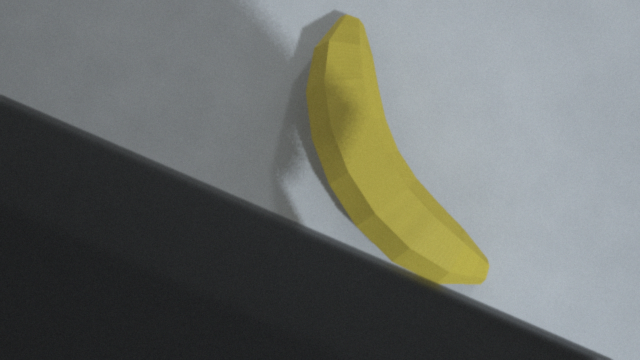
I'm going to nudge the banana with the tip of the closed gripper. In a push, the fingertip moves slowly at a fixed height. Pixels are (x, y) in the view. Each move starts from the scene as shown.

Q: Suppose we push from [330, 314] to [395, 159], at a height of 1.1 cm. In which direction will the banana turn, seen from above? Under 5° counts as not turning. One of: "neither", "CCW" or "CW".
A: CCW

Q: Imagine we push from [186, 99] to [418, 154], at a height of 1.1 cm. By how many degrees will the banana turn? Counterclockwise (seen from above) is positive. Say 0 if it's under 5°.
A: -29

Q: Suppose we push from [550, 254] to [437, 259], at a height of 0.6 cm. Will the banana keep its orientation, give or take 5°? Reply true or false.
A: false
